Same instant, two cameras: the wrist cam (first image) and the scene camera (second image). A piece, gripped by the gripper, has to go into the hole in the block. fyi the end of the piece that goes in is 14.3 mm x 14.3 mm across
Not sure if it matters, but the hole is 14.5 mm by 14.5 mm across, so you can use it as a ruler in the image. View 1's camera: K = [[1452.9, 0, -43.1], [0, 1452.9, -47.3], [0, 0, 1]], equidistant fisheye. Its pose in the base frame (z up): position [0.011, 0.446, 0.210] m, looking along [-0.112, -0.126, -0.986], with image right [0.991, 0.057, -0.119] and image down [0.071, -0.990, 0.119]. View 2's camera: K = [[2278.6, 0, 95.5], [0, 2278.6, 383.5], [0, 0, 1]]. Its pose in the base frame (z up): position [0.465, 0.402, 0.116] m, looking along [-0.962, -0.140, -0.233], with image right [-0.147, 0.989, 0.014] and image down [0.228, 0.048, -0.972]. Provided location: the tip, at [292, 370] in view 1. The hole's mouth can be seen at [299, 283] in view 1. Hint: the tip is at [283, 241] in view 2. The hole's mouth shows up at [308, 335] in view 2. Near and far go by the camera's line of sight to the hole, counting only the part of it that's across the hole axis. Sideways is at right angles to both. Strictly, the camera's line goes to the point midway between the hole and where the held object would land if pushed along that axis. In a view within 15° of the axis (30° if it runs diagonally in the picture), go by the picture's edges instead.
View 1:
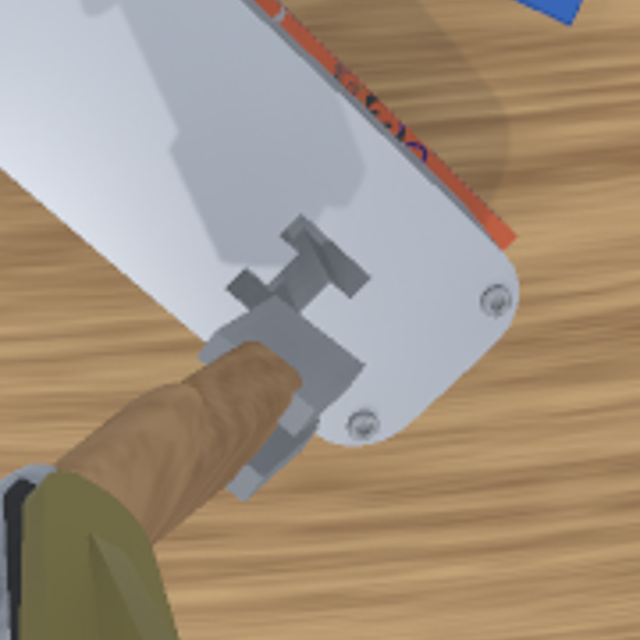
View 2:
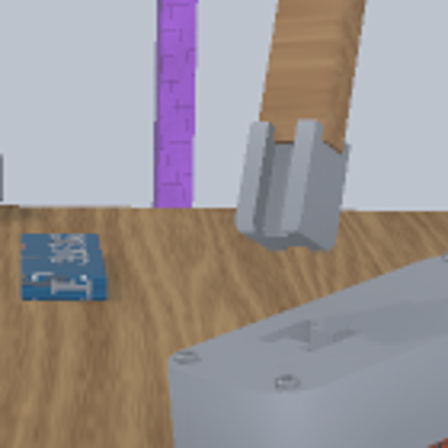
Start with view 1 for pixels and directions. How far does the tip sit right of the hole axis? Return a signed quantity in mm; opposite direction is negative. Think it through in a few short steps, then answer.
Tip at [292, 370], hole at [299, 283]
Gap along the axis ≈ 17.7 mm
Pushed straight in, it lands at [267, 308]
Its miss has a component of 38.8 px left
Scale that way ≈ 7.43 px/mm
Offset = 38.8 / 7.43 = 5.2 mm
Answer: -5.2

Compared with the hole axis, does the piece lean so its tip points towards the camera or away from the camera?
away

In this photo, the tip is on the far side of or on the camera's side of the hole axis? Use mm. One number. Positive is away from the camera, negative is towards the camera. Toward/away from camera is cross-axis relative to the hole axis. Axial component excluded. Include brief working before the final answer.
View 1: tip at [292, 370], hole at [299, 283]
View 2: tip at [283, 241], hole at [308, 335]
Let g be the gap along the axis, d the offset away from view 1's camera, and s the offset to the right in view 1
s ≈ -5.2 mm
In view 1 it looks 9.6 mm out along the axis: 0.47 g + 0.88 d + 0.02 s = 9.6
In view 2 it looks 18.1 mm out along the axis: 0.95 g - 0.12 d - 0.28 s = 18.1
Solving: g = 17.7 mm, d = 1.6 mm
Answer: 1.6

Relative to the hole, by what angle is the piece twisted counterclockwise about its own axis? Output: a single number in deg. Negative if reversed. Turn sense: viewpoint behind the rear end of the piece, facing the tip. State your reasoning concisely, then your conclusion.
Across its tip, its midline runs from [253, 340] to [332, 401]
Matched to the hole, that would run from [260, 332] to [324, 409]
So it's rolled about 13° counterclockwise
Answer: 13

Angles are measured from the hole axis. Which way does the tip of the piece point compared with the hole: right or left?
Right

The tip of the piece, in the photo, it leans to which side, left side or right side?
right
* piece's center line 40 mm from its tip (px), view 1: [162, 466]
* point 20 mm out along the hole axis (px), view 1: [330, 351]
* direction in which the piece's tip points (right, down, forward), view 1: [0.53, 0.01, 0.85]
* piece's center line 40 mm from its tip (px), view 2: [315, 43]
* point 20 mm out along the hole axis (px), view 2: [302, 234]
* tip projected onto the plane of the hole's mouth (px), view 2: [289, 330]

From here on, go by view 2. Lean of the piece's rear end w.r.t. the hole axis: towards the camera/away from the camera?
away

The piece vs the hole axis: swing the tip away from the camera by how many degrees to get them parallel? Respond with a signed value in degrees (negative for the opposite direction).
31
